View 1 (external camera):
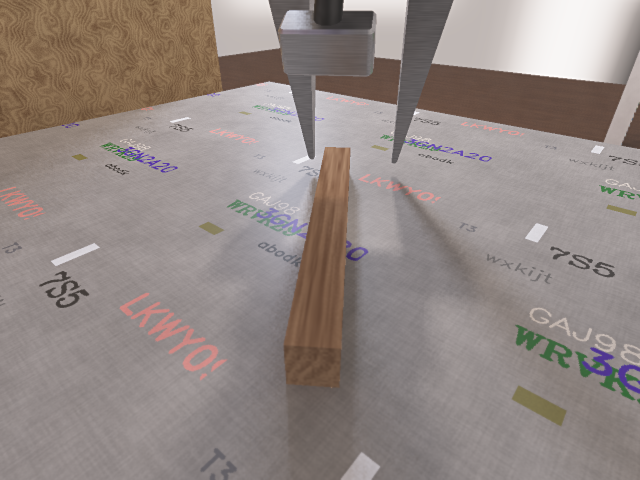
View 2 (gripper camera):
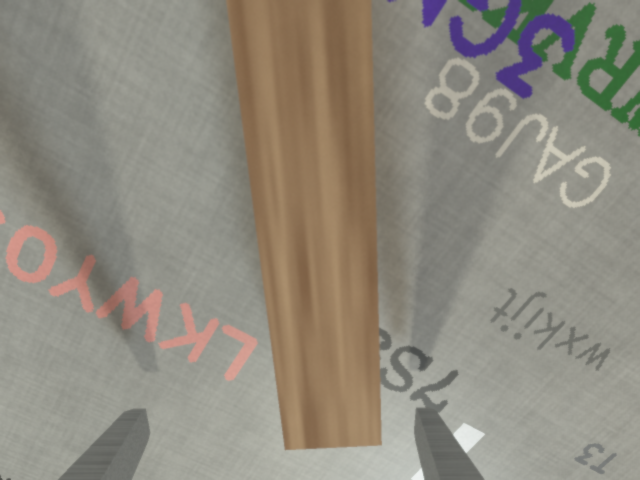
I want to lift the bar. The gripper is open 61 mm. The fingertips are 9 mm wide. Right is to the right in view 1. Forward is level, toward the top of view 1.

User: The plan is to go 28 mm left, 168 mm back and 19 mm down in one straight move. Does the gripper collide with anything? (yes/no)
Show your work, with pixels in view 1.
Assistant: Path of the gripper's tip: (352, 159) to (315, 334)
Height above the table: 10 mm to -8 mm
After 97 mm, a finger hits the table at (283, 227).
Answer: yes
